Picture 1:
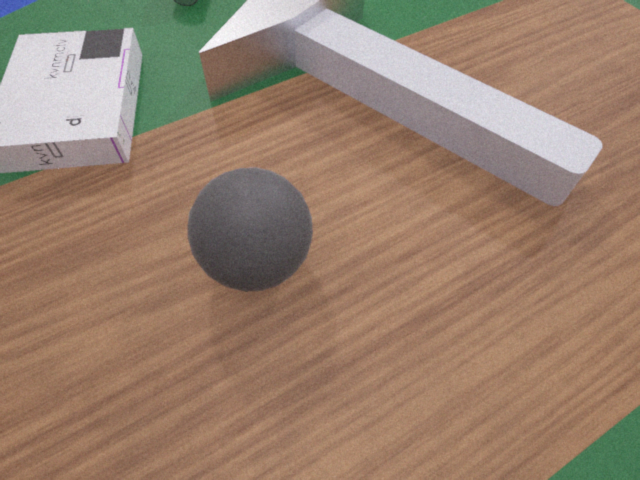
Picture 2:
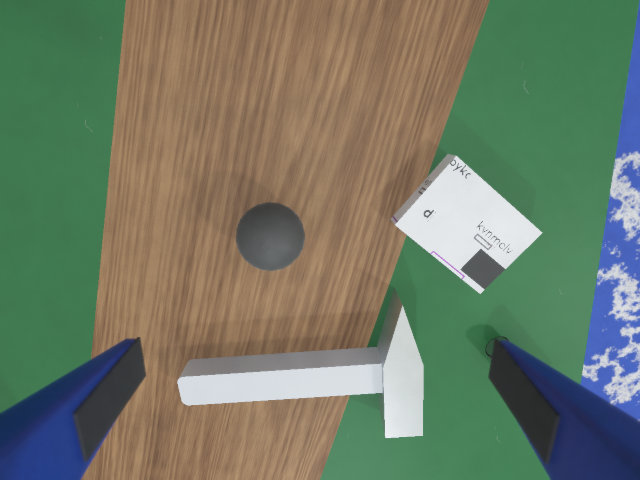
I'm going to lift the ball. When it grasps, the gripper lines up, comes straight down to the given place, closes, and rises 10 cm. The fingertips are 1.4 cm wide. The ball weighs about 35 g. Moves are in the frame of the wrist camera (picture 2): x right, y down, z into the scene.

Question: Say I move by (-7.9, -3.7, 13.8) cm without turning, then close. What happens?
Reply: A finger hits the ball on the way in.

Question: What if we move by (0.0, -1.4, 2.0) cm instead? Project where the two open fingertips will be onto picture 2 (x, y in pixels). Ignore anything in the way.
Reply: (169, 300) and (465, 302)

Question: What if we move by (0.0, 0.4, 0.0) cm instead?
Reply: (143, 368) and (491, 370)

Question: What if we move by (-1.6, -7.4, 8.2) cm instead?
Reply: (186, 170) and (390, 172)

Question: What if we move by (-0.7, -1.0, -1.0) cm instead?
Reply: (100, 334) and (481, 336)
